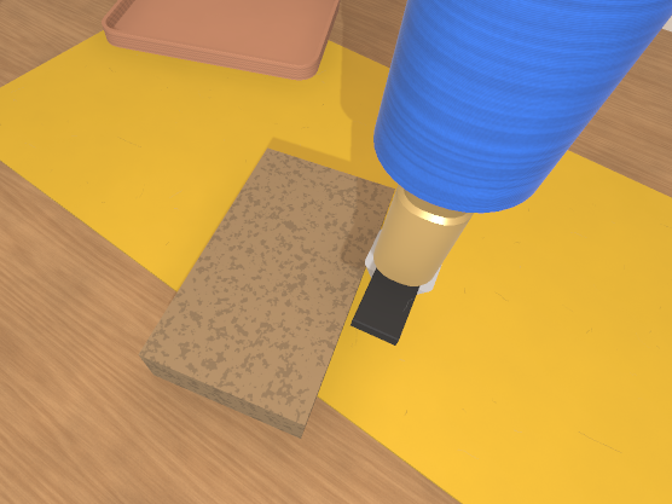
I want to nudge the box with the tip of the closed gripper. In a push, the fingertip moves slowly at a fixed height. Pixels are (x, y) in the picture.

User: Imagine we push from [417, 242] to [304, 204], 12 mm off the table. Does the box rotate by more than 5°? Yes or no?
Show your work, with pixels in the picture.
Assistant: In the picture, it goes mostly left.
The center of mass is at [282, 275].
The push's line passes above the center of mass.
Pushing left, above the center of mass, turns it counterclockwise.
Answer: Yes
